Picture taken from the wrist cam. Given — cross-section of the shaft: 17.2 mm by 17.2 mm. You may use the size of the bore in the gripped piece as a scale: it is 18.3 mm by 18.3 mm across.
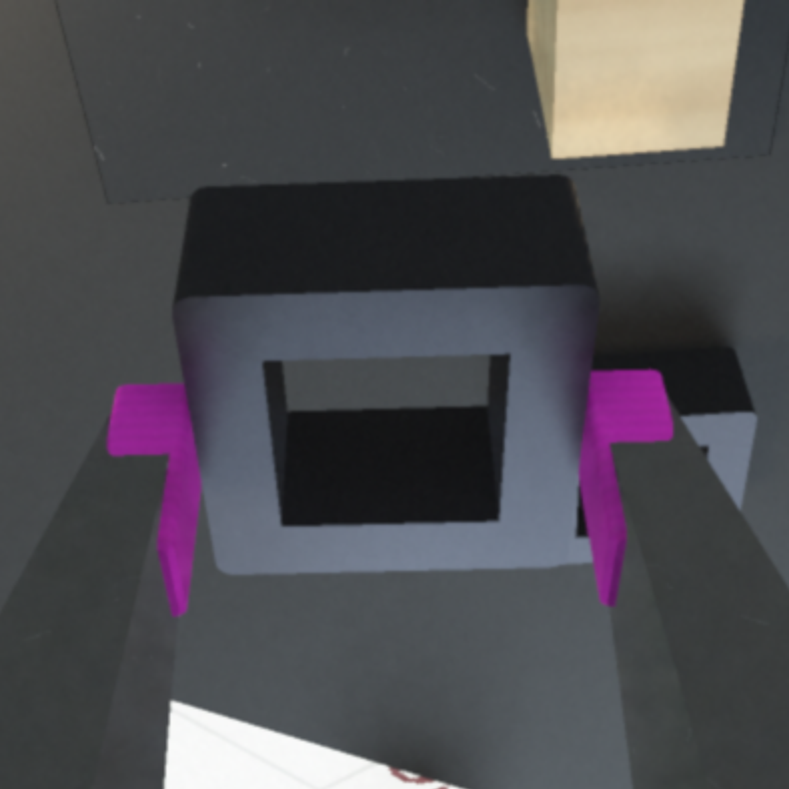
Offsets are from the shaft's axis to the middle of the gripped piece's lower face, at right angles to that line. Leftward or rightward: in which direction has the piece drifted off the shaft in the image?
Leftward
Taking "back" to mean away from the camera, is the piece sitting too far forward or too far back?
too far back
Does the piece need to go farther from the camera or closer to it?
Closer to the camera, by 2.8 mm.
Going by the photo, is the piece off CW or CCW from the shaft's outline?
It's off 3° CW.
